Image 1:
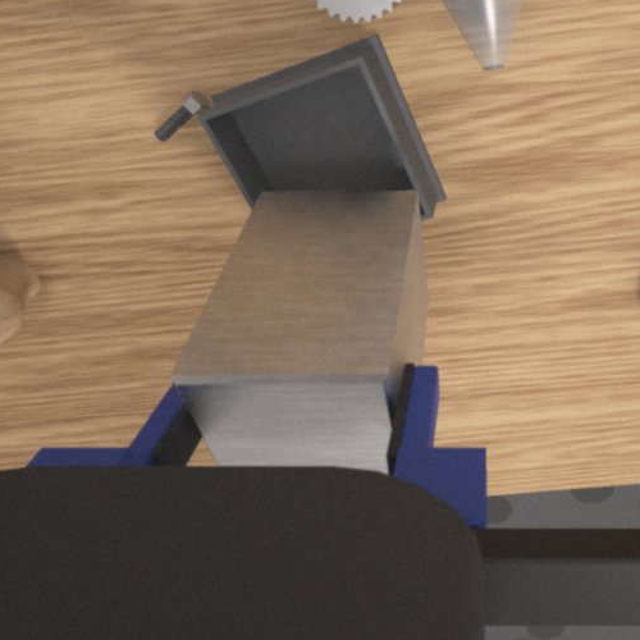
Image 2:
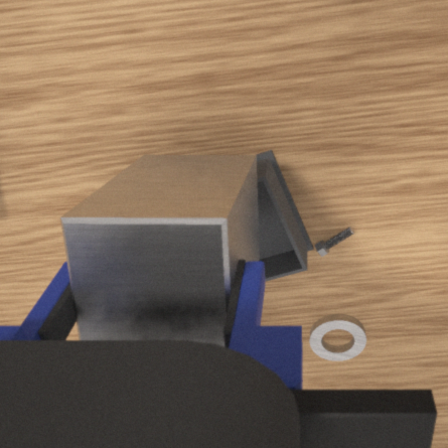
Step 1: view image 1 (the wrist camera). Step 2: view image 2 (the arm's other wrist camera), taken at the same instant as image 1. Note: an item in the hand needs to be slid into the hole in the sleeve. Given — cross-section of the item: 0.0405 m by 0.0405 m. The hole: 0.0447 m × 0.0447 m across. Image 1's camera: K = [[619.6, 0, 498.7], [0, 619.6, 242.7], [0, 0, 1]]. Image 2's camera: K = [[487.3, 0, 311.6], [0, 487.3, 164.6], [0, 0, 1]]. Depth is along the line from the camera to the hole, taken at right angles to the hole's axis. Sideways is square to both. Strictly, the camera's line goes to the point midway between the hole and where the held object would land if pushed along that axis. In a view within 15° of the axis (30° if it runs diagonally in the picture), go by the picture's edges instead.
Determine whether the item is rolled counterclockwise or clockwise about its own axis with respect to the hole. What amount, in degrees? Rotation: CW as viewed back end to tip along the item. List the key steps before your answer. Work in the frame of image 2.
Across its tip, its midline runs from [153, 206] to [255, 206]
Matched to the hole, that would run from [157, 221] to [252, 190]
So it's rolled about 19° clockwise
So: clockwise, 19 degrees

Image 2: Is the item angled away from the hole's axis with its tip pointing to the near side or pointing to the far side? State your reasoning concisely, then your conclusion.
Tip at [204, 206]
50 mm back along its center line: [163, 271]
If it were straight, that would be at [169, 302]
The difference has a component of 25.7 px to the near side
At about 2.69 px/mm, that's 25.7 / 2.69 = 9.6 mm
Its back end leans asin(9.6 / 50) = 11° that way, so its tip points to the far side
So: far side

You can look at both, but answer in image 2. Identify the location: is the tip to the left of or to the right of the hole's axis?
left

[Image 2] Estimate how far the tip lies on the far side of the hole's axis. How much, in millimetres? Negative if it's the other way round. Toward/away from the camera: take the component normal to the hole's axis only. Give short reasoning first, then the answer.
Image 2: tip at [204, 206], hole at [232, 241]
Image 1: tip at [352, 247], hole at [319, 169]
Let g be the gap along the axis, d the offset away from image 2's camera, and s the offset to the right in image 2
s ≈ -14.2 mm
In image 2 it looks -10.4 mm out along the axis: 0.61 g + 0.79 d + 0.05 s = -10.4
In image 1 it looks 13.1 mm out along the axis: 0.44 g - 0.84 d + 0.31 s = 13.1
Solving: g = 6.6 mm, d = -17.4 mm
So: -17.4
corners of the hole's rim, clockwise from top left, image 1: [205, 120], [359, 64], [425, 214], [286, 259]
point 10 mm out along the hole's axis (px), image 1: [309, 183]
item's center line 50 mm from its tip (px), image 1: [313, 394]
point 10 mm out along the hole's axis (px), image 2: [228, 257]
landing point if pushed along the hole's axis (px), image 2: [207, 197]
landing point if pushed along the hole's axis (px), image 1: [356, 237]

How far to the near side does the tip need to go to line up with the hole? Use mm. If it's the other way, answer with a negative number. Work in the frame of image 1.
13.5
